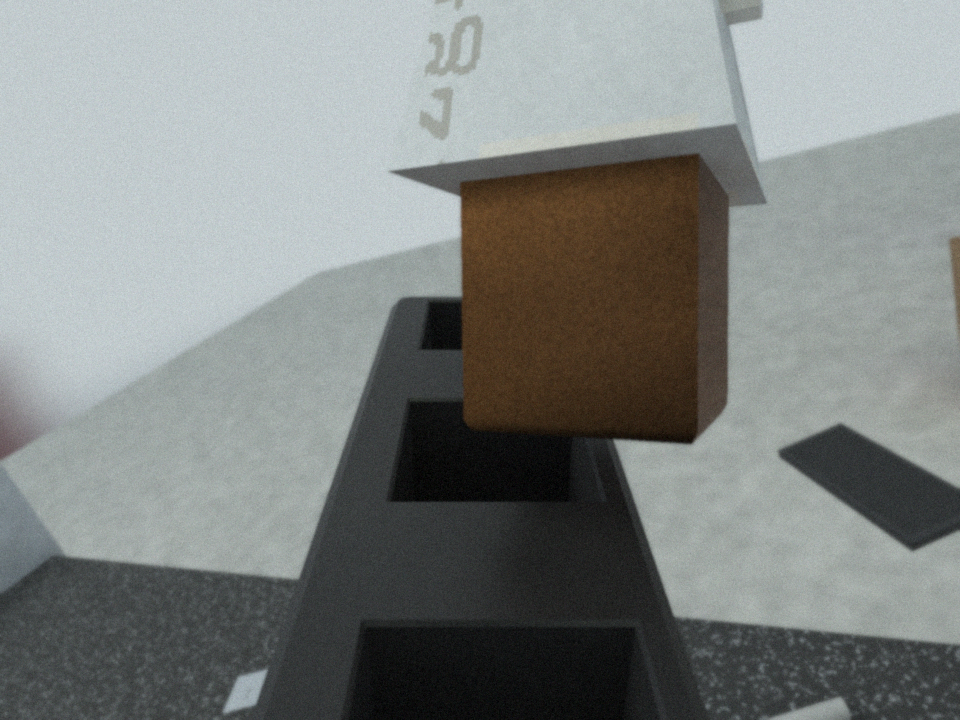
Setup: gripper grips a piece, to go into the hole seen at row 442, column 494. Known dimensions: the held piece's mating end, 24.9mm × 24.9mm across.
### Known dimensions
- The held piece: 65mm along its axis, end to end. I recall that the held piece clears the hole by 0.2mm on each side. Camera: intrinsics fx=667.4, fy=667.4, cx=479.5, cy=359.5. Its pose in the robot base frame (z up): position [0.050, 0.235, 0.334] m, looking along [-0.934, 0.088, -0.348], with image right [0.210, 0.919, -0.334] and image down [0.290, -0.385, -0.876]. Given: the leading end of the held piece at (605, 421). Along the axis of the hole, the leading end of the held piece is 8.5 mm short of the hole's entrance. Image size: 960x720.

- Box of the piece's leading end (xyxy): [471, 405, 721, 444]
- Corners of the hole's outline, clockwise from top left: (410, 398), (575, 398), (602, 499), (390, 499)
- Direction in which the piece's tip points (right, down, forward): [0.01, 1.00, 0.06]
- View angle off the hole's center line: 58 degrees
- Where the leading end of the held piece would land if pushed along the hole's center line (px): (599, 480)
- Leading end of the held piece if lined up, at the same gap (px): (494, 387)
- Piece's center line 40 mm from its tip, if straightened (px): (638, 51)

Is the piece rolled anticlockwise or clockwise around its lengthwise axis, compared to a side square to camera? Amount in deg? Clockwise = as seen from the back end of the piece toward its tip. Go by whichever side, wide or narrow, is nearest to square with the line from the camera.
Clockwise, 16 degrees

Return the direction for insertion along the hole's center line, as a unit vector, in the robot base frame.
[-0.13, -0.31, -0.94]

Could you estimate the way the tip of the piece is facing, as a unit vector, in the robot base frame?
[0.24, -0.37, -0.90]

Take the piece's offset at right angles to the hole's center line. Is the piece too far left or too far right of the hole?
right

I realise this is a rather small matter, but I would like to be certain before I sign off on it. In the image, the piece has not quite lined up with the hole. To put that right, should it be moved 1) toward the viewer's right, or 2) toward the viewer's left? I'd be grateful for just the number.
2

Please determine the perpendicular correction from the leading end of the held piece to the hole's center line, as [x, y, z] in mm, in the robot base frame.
[-11.2, -9.8, 4.8]

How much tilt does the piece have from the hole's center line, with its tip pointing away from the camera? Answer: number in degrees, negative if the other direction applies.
-22

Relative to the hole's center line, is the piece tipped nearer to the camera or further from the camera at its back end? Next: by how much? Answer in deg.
Further, 22 degrees

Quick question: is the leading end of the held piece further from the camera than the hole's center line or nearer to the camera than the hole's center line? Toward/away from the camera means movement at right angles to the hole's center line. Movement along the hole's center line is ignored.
Nearer

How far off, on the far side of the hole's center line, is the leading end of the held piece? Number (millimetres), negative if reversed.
-7.2

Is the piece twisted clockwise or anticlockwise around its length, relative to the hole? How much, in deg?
Clockwise, 26 degrees

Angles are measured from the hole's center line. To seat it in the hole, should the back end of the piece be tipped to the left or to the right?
right

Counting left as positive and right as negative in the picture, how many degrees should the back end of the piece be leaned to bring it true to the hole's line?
-3°
